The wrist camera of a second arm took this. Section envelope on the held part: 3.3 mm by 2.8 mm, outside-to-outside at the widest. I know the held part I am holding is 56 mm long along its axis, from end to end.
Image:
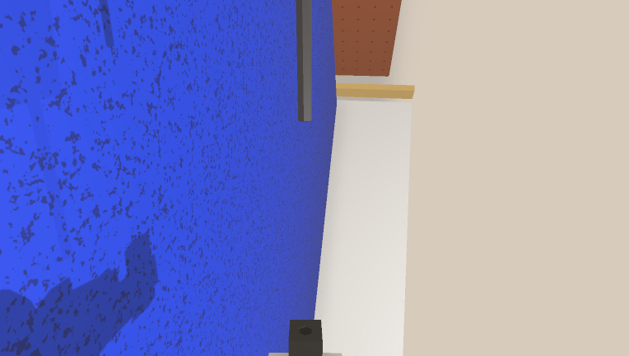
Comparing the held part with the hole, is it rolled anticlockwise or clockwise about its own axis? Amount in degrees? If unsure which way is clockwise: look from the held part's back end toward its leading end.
Hard to tell from this view: probably between 17° clockwise and 14° anticlockwise. A closer look or another angle would help.

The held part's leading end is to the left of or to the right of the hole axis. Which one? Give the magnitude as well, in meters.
0.0000 m

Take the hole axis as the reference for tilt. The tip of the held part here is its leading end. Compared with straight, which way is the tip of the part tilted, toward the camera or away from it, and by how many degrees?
Away from the camera, 4°
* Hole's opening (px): (305, 330)
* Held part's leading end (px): (305, 121)
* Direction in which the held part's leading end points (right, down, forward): [0.02, 0.94, 0.35]
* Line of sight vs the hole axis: 54°
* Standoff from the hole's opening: 0.0558 m
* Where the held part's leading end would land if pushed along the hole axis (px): (305, 335)
